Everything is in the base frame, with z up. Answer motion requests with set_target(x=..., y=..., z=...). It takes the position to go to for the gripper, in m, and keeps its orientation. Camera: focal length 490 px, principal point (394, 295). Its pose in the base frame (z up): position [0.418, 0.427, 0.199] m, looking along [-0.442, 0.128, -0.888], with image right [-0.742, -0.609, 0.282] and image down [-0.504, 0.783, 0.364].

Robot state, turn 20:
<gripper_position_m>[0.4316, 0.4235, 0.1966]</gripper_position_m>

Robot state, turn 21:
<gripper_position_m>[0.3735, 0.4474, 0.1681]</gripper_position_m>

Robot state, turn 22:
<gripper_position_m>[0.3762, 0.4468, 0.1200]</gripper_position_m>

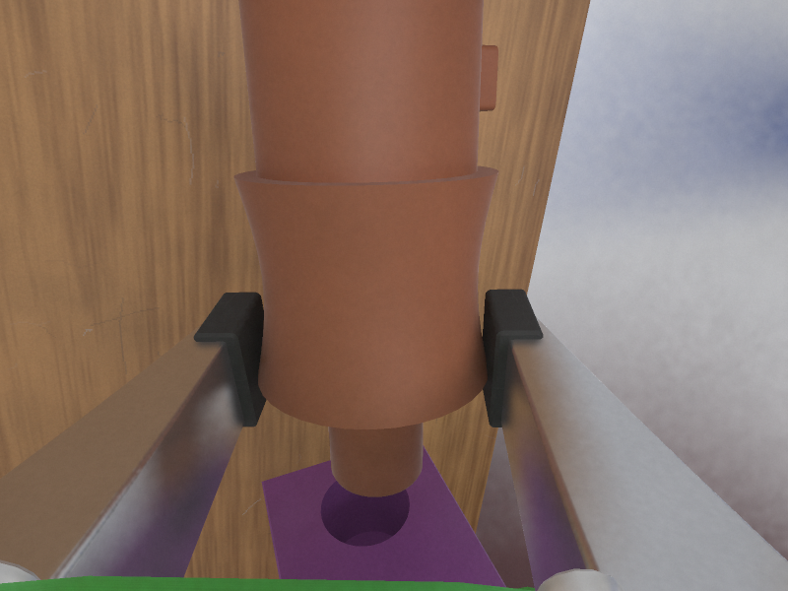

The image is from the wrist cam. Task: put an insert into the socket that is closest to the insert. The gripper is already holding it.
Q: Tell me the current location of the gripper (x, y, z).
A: [0.3762, 0.4468, 0.1200]
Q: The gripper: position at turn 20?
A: [0.4316, 0.4235, 0.1966]
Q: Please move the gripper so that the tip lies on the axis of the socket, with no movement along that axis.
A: set_target(x=0.3783, y=0.4485, z=0.1179)
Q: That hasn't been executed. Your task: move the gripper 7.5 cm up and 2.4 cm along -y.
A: set_target(x=0.3762, y=0.4228, z=0.1950)
